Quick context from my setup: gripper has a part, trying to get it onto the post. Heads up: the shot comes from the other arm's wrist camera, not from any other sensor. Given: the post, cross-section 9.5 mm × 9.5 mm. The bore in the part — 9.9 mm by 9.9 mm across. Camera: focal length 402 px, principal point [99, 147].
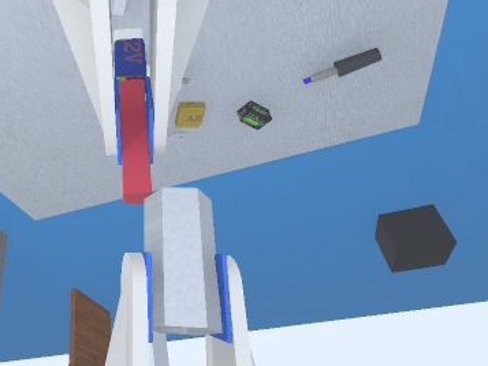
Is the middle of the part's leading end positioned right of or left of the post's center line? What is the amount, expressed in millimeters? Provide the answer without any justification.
13.2 mm right
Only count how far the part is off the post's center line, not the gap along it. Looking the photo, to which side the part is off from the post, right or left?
Right
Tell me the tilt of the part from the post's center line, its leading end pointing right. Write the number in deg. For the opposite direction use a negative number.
4
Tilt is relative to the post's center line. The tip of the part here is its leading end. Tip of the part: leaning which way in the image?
Right
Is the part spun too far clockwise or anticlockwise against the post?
clockwise
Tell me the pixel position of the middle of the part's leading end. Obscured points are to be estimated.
[177, 198]
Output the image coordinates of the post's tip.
[137, 198]
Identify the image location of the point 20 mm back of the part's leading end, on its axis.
[179, 259]
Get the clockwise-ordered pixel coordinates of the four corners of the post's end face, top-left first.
[123, 193], [152, 192], [151, 203], [123, 204]
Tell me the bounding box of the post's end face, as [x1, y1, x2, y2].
[123, 192, 152, 204]
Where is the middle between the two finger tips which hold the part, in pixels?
[176, 254]
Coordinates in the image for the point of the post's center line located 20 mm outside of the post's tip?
[140, 258]
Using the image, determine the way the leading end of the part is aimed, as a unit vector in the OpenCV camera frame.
[0.06, -0.86, 0.50]
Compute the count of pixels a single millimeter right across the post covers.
3.0
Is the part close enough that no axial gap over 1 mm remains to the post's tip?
Yes
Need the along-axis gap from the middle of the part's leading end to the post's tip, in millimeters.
0.8
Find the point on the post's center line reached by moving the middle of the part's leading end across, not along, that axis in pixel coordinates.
[137, 200]
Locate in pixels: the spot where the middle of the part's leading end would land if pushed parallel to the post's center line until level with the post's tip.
[177, 196]
